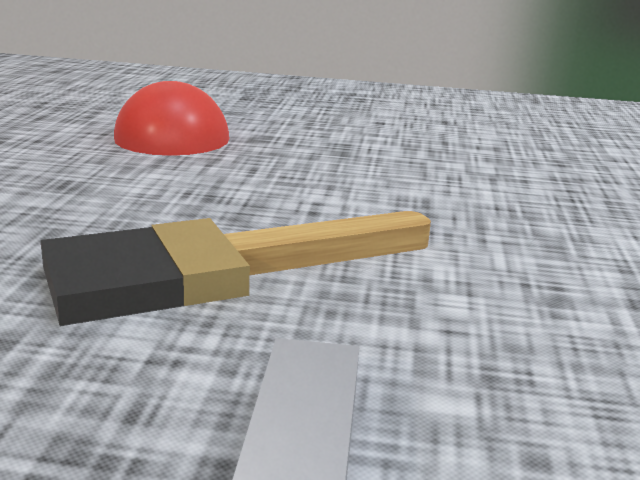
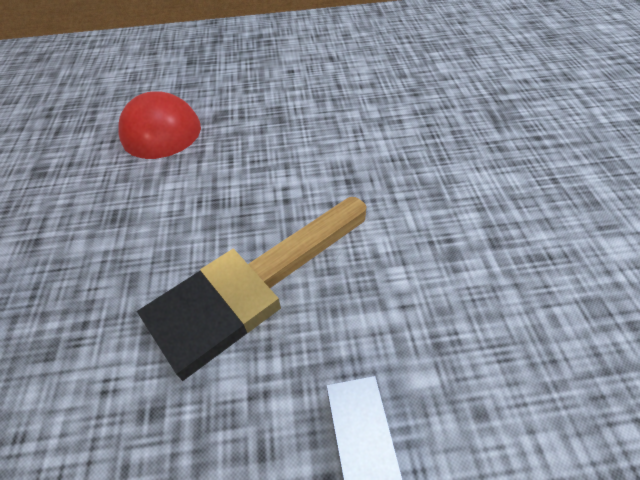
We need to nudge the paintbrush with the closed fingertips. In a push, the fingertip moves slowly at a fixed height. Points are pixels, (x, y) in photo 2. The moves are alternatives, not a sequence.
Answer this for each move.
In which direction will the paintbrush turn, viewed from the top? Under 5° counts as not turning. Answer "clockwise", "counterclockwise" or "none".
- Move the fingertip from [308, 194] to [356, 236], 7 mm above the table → clockwise
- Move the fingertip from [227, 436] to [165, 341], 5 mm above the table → clockwise
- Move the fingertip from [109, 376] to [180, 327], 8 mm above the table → none
